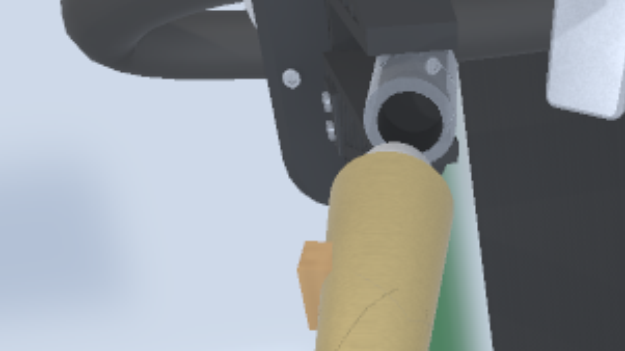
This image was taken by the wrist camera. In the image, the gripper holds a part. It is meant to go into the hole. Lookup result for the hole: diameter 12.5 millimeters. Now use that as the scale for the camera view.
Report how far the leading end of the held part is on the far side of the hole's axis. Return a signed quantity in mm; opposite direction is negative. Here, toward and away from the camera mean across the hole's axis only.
-5
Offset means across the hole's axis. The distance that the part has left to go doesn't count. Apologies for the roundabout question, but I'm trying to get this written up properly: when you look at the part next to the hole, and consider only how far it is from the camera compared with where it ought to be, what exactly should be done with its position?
Move it farther from the camera
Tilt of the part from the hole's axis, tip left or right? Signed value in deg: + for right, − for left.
0
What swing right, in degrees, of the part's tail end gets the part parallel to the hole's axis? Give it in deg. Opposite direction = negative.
0
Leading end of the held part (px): (396, 175)
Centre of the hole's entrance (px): (410, 124)
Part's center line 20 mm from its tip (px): (385, 254)
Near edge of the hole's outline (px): (414, 92)
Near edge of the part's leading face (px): (401, 143)
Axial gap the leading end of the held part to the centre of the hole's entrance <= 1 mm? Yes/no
No
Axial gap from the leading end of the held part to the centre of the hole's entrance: 26 mm
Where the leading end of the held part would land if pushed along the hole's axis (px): (407, 98)
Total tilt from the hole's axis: 0°
